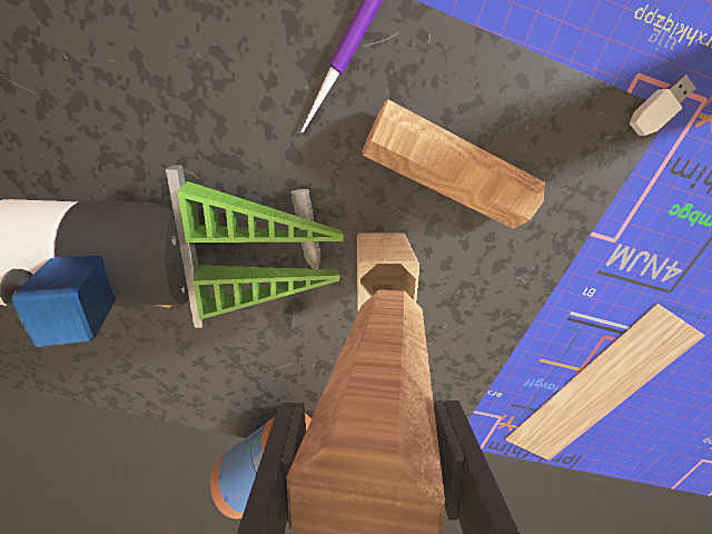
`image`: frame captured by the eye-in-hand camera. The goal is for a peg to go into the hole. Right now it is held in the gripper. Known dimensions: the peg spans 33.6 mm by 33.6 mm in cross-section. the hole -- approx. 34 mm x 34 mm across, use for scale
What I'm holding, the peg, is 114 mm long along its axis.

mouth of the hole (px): (387, 288)
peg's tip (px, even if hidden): (390, 318)
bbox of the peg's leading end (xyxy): [363, 291, 419, 344]
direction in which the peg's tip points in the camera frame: [0.16, -0.22, 0.96]
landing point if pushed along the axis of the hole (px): (387, 298)
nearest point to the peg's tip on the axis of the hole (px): (391, 308)
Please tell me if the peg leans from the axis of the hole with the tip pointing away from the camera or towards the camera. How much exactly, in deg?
away, 12.9°
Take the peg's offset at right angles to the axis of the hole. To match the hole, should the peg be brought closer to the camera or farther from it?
Closer
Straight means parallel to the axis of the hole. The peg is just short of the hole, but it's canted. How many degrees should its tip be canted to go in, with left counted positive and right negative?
+7.0°
